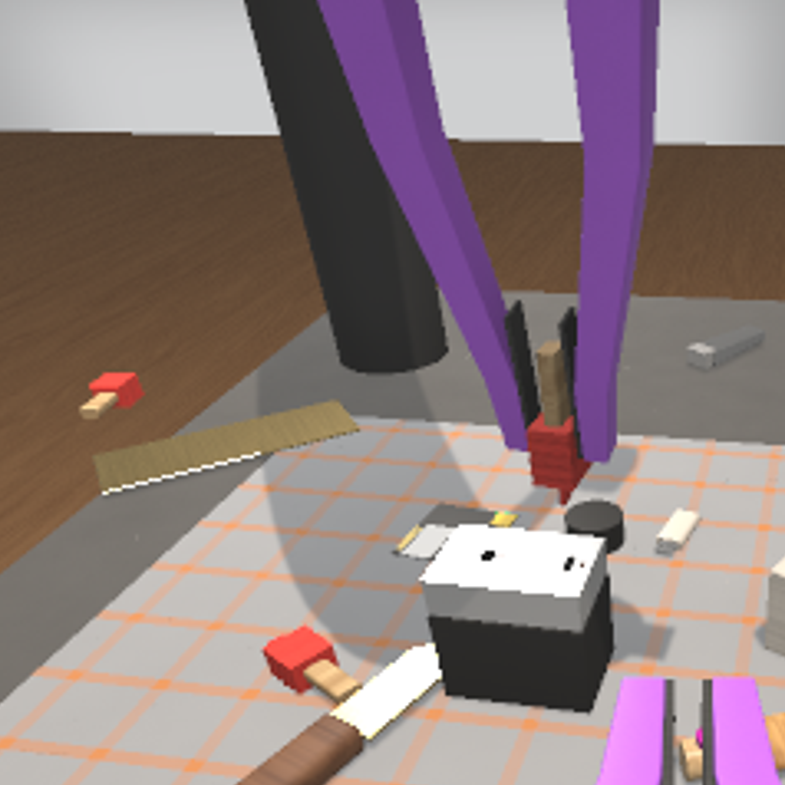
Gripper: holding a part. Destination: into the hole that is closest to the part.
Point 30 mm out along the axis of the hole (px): x=560, y=480
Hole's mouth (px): x=568, y=563
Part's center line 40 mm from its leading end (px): x=552, y=372
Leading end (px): x=566, y=500

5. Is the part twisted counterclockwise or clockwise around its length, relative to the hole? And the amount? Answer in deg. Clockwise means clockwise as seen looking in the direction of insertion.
Unclear from this view: probably between 30 deg clockwise and 31 deg counterclockwise. A closer look or another angle would help.
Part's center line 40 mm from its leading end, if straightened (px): x=552, y=372
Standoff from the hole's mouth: 24.4 mm
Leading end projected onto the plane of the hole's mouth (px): x=573, y=567

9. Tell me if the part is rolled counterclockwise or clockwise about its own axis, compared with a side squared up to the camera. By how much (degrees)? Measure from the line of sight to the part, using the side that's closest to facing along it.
Hard to tell from this view: probably between 47 deg clockwise and 14 deg counterclockwise. I'd look again from closer, or from another side.

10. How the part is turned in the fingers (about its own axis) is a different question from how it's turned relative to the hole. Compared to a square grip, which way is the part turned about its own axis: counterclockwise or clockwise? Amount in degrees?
Can't tell exactly from this view: probably between 53 deg clockwise and 7 deg counterclockwise. I'd look again from closer, or from another side.
